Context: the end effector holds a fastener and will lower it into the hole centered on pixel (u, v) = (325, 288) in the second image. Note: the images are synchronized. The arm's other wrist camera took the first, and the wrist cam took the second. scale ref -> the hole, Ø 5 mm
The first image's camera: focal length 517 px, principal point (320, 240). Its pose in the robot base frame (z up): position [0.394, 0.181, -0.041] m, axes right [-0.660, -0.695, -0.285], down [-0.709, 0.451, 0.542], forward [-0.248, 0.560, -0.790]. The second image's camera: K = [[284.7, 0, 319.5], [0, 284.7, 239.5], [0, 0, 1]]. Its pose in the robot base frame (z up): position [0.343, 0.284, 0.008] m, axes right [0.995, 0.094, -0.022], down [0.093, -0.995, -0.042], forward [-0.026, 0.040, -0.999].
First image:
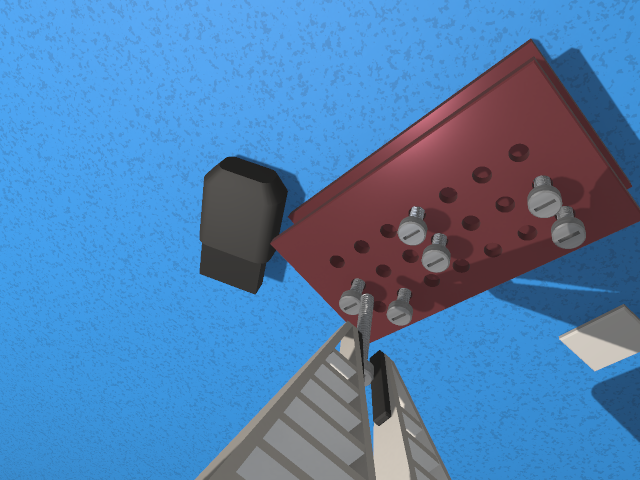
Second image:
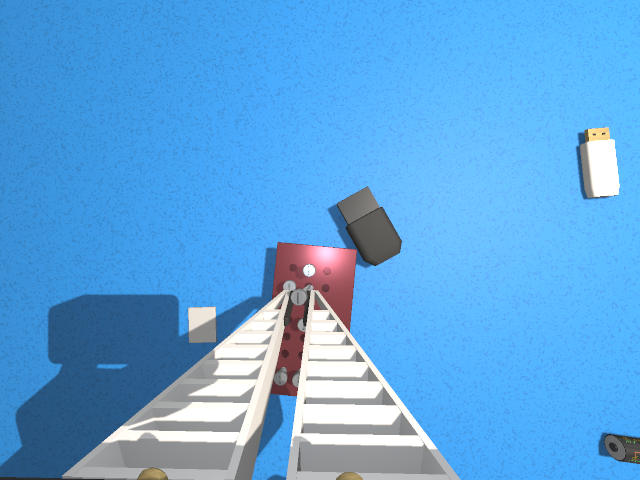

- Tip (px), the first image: (367, 298)
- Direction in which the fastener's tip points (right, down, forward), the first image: [0.15, -0.61, 0.78]
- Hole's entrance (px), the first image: (361, 247)
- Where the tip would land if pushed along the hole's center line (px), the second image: (311, 284)
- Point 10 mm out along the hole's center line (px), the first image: (354, 265)
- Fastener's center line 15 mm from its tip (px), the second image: (304, 292)
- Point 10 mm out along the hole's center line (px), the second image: (325, 290)
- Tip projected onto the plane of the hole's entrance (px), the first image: (377, 268)
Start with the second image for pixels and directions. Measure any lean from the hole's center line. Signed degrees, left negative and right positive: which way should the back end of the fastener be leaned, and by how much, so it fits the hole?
+8°
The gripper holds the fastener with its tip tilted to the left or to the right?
The tip is tilted to the right.
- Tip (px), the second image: (310, 287)
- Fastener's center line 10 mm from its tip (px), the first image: (364, 323)
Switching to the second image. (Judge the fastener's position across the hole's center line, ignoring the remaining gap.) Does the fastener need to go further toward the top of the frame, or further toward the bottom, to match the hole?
Further toward the bottom
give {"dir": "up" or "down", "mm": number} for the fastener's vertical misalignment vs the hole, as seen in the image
{"dir": "up", "mm": 2.0}
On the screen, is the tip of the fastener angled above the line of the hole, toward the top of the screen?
Yes
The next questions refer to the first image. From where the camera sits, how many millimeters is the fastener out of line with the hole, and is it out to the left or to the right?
6.8 mm, to the right
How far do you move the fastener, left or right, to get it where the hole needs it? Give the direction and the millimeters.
6.8 mm left
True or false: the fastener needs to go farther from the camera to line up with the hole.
False
